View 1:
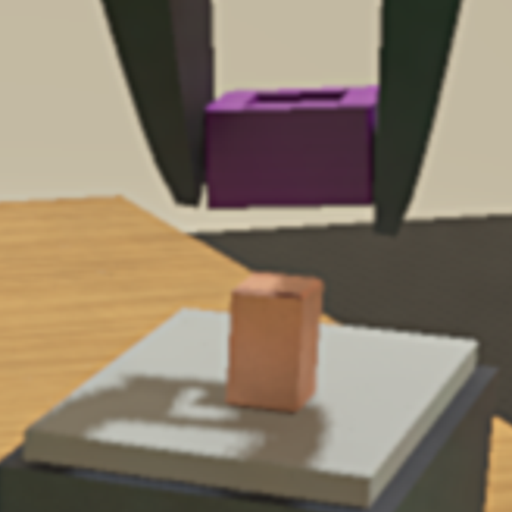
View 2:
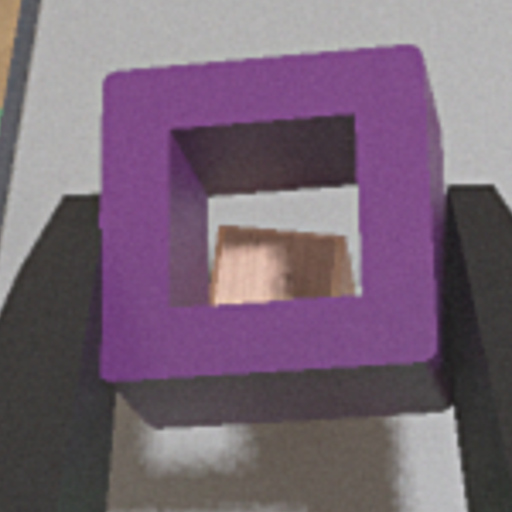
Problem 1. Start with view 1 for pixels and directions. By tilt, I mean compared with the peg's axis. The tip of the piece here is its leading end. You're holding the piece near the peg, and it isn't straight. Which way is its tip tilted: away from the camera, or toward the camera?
toward
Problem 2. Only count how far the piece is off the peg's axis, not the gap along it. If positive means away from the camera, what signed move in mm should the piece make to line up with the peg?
+4 mm
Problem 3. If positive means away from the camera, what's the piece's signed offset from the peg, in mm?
-4 mm
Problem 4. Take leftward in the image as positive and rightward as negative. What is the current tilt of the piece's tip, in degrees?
-5°
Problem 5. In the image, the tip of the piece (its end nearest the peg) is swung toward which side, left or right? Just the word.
right
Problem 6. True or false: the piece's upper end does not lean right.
true
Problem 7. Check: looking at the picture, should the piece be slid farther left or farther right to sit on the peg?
Farther left
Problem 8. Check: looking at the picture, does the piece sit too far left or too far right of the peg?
Too far right
